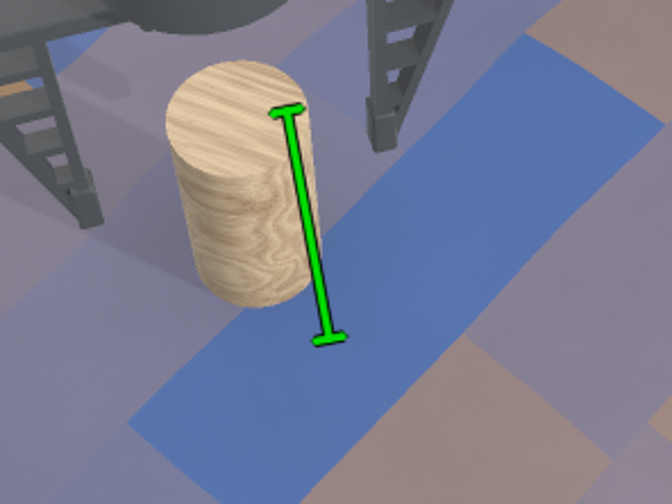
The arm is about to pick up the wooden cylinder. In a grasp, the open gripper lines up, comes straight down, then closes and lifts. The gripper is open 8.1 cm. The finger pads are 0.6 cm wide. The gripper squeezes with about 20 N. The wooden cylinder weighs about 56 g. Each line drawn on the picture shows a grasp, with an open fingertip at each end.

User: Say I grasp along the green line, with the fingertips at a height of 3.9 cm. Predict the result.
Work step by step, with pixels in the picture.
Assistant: Open fingertips: (286, 111) and (329, 338)
Way in: clear.
The fingers overlap it by 3.5 cm from their tips.
They only catch its edge, so the first finger pushes it aside.
Answer: A finger catches its edge, and pushes it aside.
